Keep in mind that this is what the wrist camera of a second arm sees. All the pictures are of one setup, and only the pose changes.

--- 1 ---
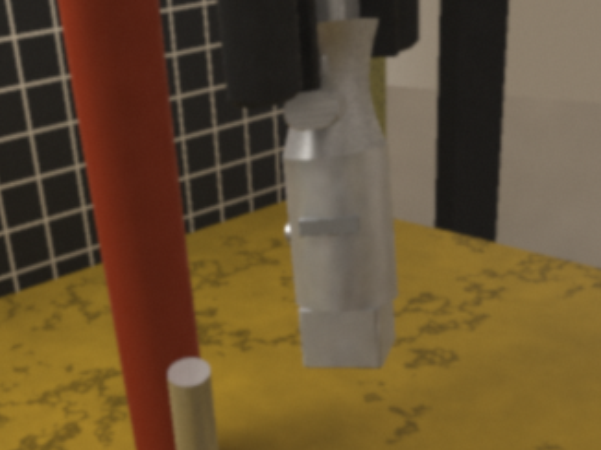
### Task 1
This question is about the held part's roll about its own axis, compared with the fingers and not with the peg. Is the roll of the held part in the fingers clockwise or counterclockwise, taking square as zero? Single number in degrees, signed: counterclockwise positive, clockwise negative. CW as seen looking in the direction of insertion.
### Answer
18.9
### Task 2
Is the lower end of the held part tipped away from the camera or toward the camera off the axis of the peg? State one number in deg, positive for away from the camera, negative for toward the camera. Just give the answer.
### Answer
-9.5
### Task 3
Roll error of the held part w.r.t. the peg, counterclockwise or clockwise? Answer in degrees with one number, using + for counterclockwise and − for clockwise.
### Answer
-18.2
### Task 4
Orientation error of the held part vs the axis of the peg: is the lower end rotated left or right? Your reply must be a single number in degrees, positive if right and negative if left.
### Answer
1.9
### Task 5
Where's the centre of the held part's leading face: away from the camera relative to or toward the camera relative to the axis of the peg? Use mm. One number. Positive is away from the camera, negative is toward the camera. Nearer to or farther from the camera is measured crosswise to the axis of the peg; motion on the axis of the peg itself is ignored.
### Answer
-6
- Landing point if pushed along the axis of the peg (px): (351, 381)
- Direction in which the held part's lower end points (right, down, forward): [0.13, 0.96, 0.23]

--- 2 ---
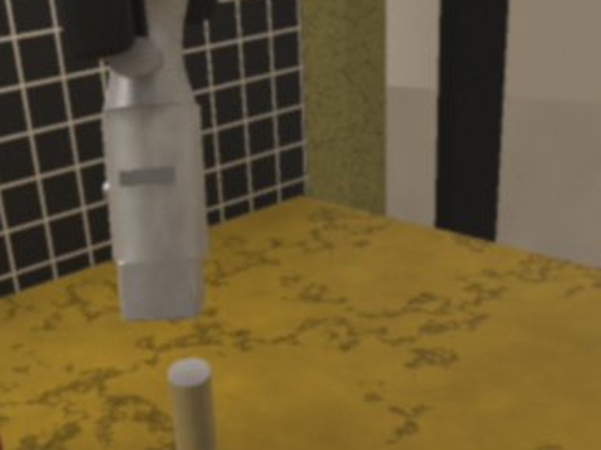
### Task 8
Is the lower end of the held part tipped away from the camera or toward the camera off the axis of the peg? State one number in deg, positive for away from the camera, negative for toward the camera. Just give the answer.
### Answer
-14.0
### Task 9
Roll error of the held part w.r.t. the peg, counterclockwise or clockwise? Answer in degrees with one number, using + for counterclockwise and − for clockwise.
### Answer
-2.8
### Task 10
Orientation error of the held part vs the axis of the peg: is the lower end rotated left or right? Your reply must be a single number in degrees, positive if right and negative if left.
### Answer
-2.5
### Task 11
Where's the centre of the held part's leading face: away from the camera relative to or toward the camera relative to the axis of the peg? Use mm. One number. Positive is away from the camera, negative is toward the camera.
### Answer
-3
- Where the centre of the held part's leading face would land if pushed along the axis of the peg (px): (173, 382)
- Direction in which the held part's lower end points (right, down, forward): [0.07, 0.98, 0.16]

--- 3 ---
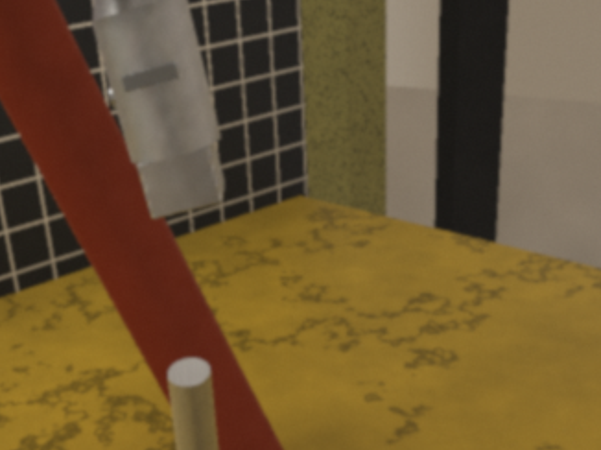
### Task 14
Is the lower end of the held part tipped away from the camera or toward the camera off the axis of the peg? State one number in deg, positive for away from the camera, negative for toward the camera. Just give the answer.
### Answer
-3.9
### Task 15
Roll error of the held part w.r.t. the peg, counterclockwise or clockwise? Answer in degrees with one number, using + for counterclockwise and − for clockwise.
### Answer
-1.2
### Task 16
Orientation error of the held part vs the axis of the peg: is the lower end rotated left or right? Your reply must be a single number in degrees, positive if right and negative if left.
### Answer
8.9
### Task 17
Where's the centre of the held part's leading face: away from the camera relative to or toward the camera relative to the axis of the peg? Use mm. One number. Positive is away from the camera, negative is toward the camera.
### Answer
10
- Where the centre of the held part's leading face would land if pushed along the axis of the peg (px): (203, 343)
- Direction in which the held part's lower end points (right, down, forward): [0.27, 0.91, 0.32]

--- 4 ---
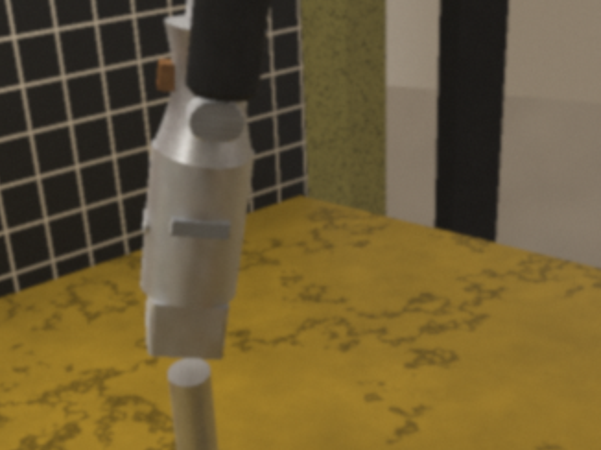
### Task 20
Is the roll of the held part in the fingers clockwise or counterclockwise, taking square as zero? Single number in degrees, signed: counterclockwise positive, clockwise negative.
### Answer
3.9
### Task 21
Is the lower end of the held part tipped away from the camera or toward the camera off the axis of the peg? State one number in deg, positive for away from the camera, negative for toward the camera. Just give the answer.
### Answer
0.8
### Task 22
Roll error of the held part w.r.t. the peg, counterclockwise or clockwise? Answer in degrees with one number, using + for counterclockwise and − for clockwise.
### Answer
5.9
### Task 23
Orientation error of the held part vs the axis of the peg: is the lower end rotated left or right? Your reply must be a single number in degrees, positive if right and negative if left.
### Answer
-11.2
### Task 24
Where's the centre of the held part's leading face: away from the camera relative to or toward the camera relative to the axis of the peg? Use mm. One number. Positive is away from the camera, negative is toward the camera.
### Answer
-2
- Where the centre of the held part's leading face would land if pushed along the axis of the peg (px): (187, 378)
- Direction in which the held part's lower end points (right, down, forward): [-0.08, 0.91, 0.41]

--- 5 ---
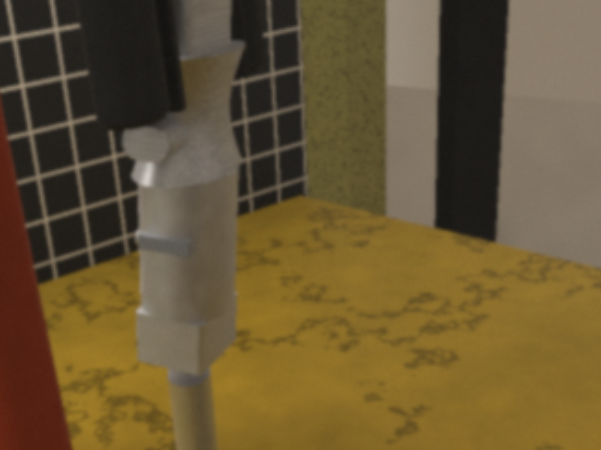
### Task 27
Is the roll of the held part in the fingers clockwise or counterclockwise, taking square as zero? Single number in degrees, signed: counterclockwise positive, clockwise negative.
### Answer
-0.1
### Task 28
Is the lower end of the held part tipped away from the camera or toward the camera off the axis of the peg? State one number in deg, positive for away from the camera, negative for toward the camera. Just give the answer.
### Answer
1.3
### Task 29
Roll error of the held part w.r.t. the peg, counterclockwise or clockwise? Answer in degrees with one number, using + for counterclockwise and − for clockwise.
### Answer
-24.1
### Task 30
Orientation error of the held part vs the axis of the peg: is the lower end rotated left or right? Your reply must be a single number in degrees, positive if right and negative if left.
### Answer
-5.7
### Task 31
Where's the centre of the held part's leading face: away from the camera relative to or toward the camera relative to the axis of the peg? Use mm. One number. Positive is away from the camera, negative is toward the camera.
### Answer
0
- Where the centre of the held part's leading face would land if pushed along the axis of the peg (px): (189, 371)
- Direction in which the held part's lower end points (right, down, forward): [0.02, 0.91, 0.42]
